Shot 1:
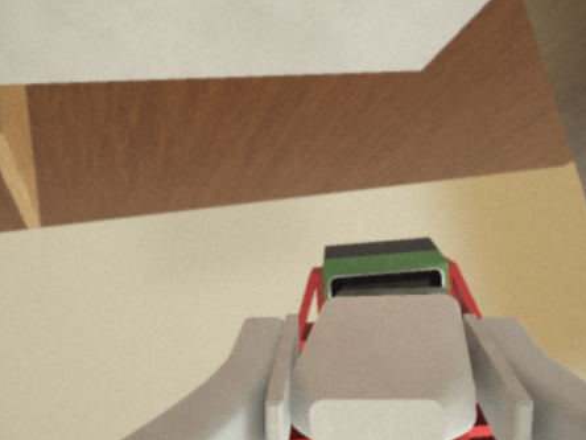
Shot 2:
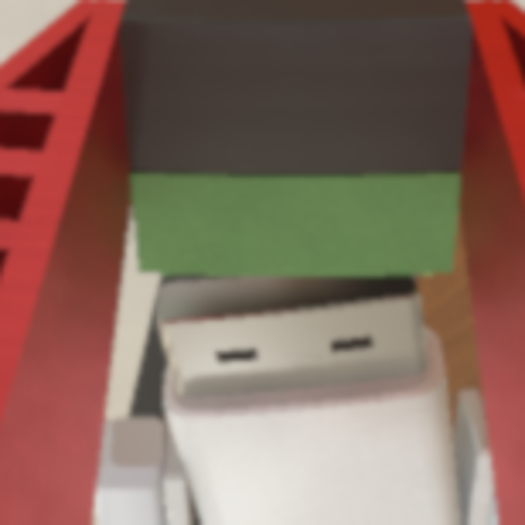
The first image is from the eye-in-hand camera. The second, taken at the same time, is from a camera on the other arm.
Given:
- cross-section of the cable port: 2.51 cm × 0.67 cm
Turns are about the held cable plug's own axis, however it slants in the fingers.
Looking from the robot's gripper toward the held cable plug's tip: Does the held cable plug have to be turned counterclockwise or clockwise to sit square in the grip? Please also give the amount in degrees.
clockwise, 4°
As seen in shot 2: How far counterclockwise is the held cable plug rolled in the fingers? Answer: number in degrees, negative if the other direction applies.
-4
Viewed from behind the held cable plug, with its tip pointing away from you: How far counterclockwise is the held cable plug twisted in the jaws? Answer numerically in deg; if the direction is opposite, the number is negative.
+4
